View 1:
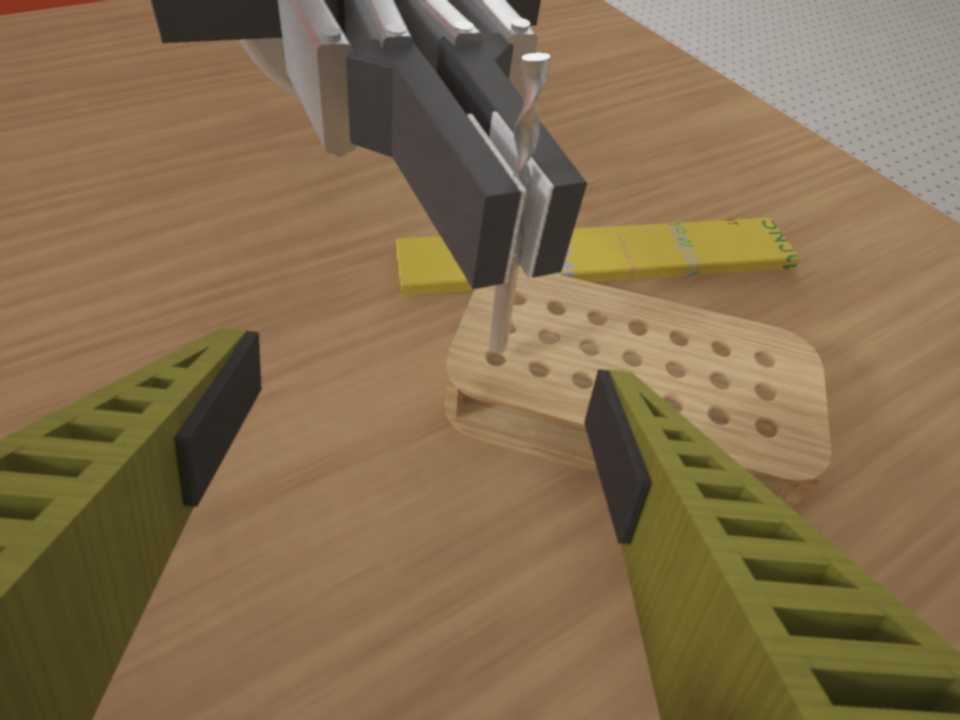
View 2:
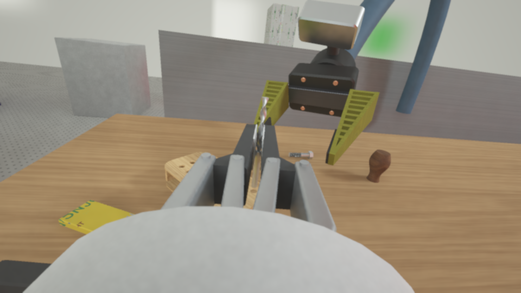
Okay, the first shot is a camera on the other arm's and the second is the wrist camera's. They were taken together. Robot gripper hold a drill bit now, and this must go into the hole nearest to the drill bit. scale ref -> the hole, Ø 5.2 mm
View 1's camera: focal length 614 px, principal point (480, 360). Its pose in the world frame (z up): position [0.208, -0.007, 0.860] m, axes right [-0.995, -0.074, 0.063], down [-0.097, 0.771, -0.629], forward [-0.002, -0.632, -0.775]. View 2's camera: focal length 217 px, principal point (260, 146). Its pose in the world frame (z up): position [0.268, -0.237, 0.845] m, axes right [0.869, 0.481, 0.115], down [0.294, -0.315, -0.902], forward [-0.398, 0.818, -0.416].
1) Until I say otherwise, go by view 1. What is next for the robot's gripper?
It's lined up and straight, so push it straight in.
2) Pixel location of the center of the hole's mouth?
(496, 357)
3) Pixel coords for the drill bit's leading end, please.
(497, 347)
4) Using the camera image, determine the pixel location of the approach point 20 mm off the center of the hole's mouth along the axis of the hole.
(503, 302)
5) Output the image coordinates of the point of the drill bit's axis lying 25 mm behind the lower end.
(507, 273)
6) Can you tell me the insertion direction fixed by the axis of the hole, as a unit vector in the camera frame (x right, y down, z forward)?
[-0.06, 0.63, 0.77]
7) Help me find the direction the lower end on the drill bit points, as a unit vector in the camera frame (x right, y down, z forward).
[-0.06, 0.63, 0.77]
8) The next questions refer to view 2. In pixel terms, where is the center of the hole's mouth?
(253, 190)
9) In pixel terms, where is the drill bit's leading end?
(254, 186)
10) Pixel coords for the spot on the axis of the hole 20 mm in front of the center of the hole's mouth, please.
(256, 169)
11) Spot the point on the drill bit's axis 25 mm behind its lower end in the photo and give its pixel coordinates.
(257, 159)
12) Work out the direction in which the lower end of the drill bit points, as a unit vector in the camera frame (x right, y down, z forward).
[-0.11, 0.90, 0.42]
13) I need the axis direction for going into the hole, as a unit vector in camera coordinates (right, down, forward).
[-0.11, 0.90, 0.42]
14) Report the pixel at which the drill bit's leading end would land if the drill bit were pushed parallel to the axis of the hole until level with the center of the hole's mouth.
(253, 190)
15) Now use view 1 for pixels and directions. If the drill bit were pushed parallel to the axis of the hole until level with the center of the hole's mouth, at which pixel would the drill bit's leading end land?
(496, 357)
